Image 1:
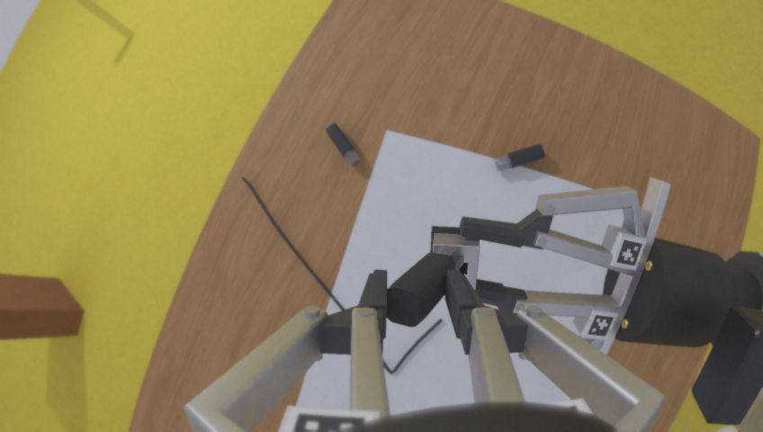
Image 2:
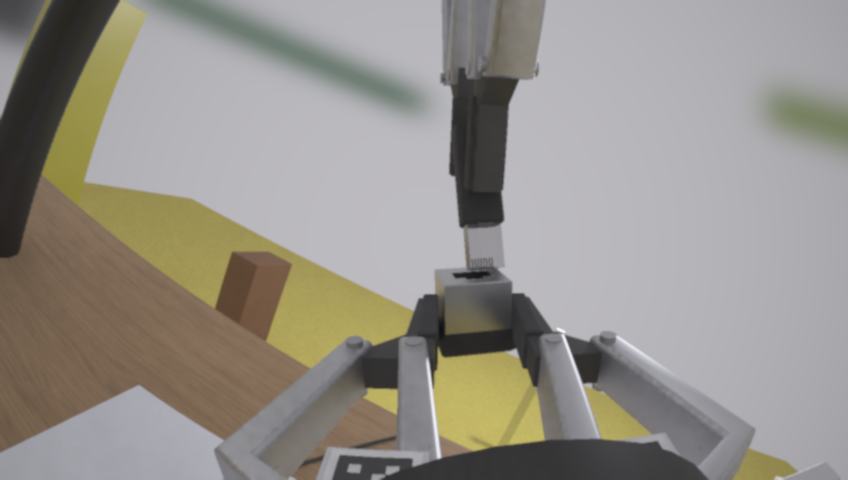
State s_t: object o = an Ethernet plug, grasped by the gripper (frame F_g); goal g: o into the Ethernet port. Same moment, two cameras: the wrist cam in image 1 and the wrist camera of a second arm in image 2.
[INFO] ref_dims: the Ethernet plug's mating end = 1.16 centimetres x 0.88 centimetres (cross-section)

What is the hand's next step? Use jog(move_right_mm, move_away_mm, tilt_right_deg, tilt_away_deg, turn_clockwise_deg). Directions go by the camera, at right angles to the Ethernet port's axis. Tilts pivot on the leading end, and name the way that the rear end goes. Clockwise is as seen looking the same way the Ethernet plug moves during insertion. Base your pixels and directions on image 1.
jog(1.5, 5.5, 19, 2, 1)

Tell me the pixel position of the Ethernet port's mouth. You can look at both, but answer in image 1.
[454, 267]

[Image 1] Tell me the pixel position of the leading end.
[451, 257]

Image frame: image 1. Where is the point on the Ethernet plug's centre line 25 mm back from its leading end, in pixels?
[430, 279]

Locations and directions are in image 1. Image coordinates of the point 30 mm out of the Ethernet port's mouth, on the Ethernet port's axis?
[455, 299]

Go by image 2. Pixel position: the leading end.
[485, 268]

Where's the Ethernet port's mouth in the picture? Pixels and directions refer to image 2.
[471, 274]

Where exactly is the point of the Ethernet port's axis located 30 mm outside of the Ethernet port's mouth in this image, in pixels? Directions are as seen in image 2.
[470, 182]

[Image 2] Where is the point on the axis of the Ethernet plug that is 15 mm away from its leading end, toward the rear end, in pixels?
[481, 224]

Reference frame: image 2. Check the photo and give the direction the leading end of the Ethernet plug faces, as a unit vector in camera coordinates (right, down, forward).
[0.07, 0.99, -0.15]

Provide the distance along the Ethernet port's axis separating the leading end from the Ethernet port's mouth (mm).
1 mm

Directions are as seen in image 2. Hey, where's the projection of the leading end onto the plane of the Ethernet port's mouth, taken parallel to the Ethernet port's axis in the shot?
[485, 272]

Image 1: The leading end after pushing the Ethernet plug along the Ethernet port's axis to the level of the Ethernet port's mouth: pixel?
[451, 256]

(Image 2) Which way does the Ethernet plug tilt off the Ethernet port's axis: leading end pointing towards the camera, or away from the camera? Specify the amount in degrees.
towards, 18.3 degrees
